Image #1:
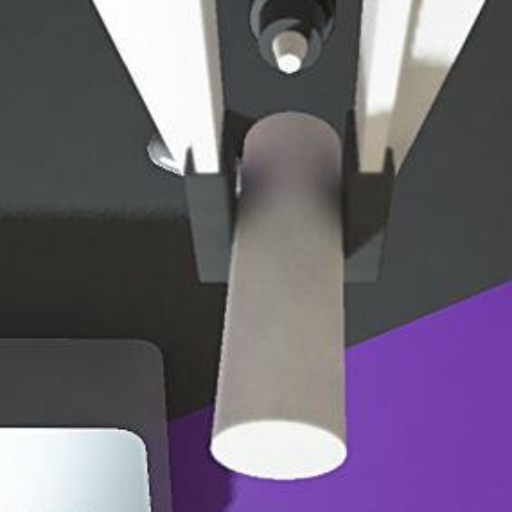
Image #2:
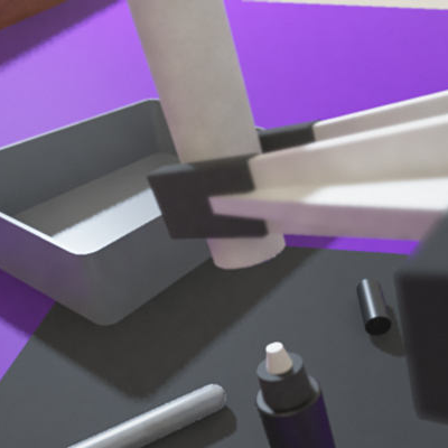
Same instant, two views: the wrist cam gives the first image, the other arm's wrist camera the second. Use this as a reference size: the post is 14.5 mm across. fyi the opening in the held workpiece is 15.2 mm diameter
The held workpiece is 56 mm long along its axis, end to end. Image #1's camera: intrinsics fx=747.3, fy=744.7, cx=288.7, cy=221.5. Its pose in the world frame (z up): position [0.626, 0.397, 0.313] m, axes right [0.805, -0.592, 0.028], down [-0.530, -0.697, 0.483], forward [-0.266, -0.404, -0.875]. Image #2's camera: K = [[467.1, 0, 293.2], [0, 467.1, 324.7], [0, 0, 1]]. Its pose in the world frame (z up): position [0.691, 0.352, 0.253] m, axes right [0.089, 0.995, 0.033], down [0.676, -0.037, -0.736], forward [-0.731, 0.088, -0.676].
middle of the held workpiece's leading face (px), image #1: (292, 148)
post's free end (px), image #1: (289, 63)
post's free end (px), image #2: (274, 347)
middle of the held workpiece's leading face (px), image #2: (250, 253)
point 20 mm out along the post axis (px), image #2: (254, 280)
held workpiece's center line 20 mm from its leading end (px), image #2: (224, 167)
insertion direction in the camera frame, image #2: [0.22, 0.85, 0.48]
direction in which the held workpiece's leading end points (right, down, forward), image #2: [0.23, 0.85, 0.47]
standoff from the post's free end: 28.0 mm
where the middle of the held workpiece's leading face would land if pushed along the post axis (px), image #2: (278, 351)
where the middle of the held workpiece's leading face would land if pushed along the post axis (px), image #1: (296, 53)

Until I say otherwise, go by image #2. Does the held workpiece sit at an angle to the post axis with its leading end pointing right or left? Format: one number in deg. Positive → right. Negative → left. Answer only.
0.3

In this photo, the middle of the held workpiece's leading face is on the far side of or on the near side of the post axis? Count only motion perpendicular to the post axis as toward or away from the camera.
near side

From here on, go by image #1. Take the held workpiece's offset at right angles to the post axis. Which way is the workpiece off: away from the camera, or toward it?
toward

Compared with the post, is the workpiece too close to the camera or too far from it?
Too close
